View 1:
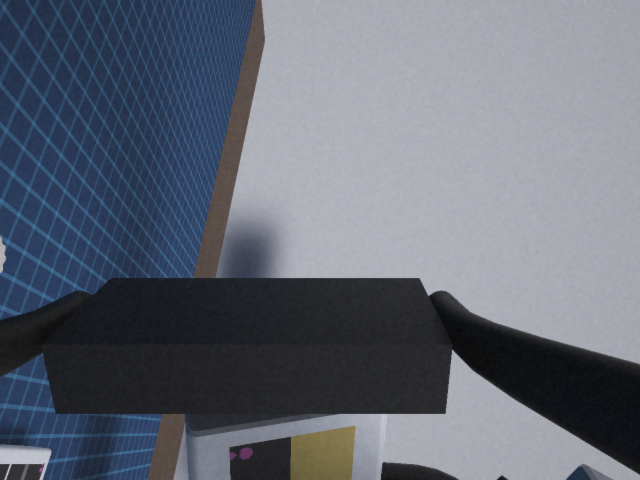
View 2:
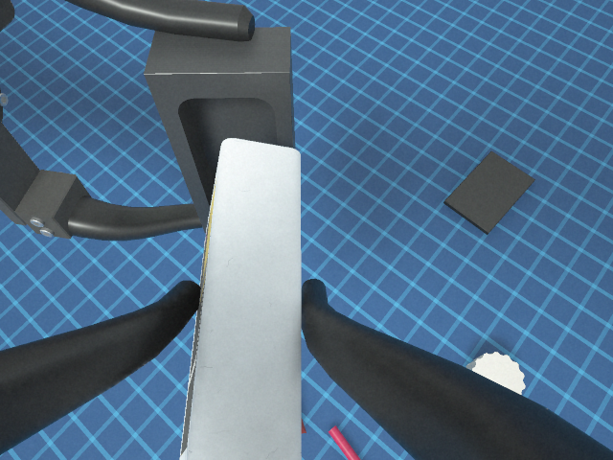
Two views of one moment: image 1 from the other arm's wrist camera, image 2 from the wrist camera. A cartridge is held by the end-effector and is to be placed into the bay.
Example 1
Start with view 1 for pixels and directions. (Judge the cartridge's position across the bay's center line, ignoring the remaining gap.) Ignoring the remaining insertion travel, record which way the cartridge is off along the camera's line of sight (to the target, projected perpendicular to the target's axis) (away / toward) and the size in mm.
Away, 2.9 mm
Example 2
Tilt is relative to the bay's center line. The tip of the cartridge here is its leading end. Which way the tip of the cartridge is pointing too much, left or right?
It points too much to the right.
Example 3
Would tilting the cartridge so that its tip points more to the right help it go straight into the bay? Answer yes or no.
no
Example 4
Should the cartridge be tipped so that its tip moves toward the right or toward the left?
Its tip should move toward the left.
